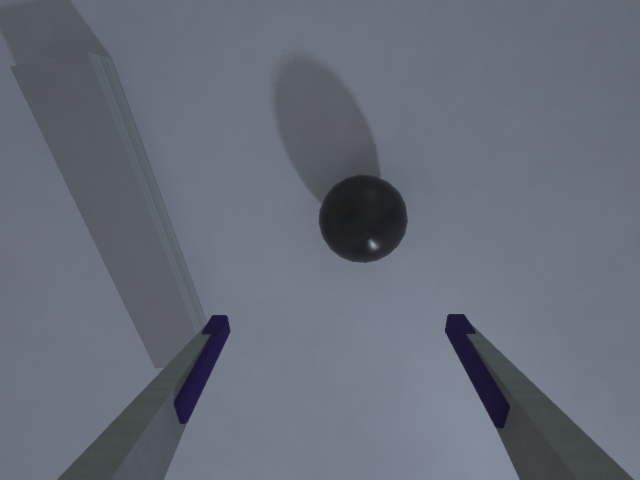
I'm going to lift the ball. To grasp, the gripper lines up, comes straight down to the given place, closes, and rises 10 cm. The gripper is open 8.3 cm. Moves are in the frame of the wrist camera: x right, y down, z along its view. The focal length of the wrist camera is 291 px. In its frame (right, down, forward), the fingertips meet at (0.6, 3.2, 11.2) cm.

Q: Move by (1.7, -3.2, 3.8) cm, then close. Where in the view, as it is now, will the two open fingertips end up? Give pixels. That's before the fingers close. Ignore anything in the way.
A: (284, 241) and (446, 239)

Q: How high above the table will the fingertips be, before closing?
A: 4.6 cm

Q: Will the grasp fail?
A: Yes

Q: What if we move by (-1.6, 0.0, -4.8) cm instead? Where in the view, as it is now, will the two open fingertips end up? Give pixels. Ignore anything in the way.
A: (91, 384) and (467, 387)

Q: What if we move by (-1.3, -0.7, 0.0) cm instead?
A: (197, 306) and (411, 304)

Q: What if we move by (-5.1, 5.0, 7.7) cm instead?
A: (188, 365) and (314, 366)

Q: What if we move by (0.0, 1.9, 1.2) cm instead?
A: (238, 360) and (433, 361)

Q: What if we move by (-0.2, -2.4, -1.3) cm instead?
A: (213, 263) and (457, 260)

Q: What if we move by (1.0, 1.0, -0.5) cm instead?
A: (252, 354) and (478, 354)

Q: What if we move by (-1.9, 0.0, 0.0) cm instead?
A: (181, 323) and (396, 322)

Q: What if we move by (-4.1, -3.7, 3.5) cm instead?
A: (170, 231) and (331, 228)
